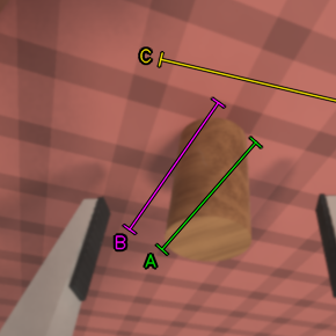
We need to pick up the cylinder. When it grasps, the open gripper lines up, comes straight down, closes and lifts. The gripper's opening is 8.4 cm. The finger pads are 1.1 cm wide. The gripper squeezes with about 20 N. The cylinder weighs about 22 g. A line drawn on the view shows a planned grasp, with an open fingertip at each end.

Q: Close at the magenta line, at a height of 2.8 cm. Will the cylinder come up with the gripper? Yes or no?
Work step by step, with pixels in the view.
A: Open fingertips: [129, 229] and [218, 102]
Way in: clear.
The fingers overlap it by 2.1 cm from their tips.
They meet a corner or a slope.
That's too steep for friction to hold.
Answer: No
